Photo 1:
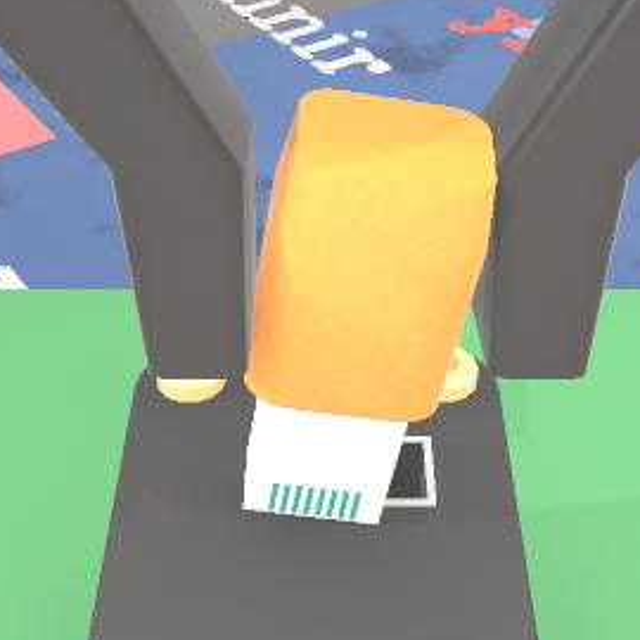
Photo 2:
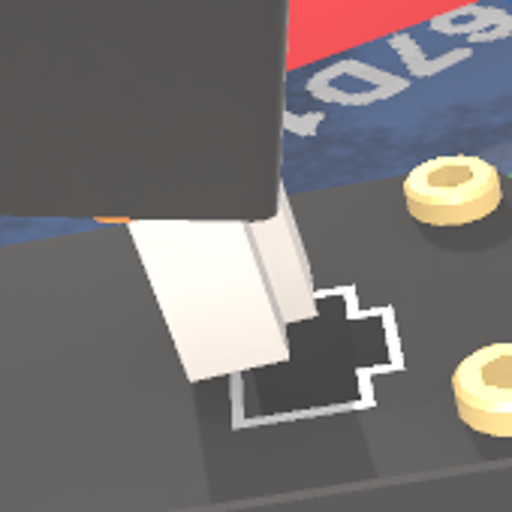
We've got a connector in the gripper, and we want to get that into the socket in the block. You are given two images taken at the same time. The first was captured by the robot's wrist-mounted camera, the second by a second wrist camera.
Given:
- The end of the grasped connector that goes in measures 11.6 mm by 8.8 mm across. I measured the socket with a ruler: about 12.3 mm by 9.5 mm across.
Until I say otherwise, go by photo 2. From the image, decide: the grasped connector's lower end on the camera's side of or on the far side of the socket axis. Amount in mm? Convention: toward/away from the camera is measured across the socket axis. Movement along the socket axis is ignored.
4.4 mm to the far side
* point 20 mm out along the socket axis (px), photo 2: (235, 79)
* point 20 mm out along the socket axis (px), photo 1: (359, 291)
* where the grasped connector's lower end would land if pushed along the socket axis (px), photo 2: (238, 328)
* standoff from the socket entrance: 1.3 mm
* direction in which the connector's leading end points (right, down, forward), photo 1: [-0.17, 0.77, 0.62]
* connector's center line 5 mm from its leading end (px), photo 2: (214, 256)
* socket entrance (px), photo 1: (356, 469)
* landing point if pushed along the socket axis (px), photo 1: (311, 499)
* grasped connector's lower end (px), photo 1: (310, 488)
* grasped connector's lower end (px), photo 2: (234, 311)
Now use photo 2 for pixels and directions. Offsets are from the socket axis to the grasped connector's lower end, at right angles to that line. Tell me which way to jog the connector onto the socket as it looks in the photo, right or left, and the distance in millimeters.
Right, 3.4 millimeters
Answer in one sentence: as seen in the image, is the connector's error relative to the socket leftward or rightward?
Its error is leftward.
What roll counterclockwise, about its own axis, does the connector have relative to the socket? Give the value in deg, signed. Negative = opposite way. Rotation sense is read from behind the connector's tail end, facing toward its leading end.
0
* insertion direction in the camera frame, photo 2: [0.23, 0.91, 0.34]
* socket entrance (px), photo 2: (296, 353)
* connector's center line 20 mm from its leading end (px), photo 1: (352, 321)
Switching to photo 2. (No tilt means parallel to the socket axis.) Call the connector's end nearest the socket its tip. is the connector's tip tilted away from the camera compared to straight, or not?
yes
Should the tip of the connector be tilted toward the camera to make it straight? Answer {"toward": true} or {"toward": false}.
{"toward": true}
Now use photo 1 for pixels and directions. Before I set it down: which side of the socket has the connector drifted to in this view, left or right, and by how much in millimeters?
Left, 4.1 millimeters
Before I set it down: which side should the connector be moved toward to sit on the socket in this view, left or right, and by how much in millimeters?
Right, 4.1 millimeters
